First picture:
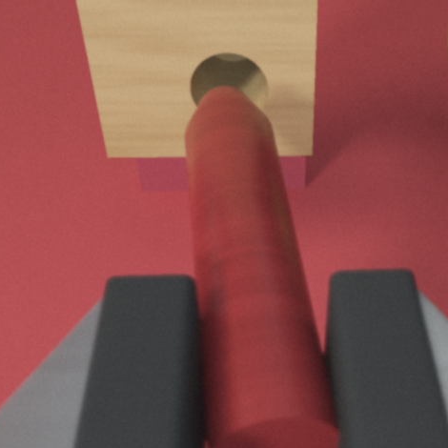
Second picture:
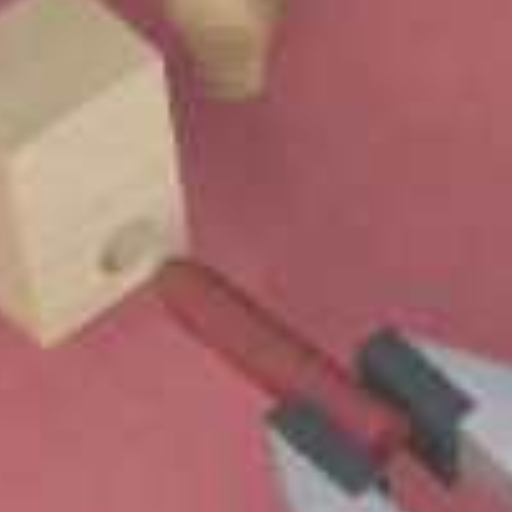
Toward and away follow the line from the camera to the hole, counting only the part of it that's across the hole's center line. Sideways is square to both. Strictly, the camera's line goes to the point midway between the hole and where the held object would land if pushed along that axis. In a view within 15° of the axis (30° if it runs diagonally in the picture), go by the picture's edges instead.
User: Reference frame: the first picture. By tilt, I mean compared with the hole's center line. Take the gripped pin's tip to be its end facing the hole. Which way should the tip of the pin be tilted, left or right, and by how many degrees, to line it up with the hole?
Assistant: Right, 6.0 degrees

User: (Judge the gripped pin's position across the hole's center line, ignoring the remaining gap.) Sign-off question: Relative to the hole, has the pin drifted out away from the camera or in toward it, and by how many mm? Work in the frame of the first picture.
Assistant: In toward the camera, 2.9 mm

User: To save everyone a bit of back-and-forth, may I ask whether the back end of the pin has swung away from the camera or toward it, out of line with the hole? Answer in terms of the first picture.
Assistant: Away

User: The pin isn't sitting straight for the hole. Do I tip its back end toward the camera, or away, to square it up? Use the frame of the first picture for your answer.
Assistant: Toward

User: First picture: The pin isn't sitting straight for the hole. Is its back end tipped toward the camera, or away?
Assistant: Away
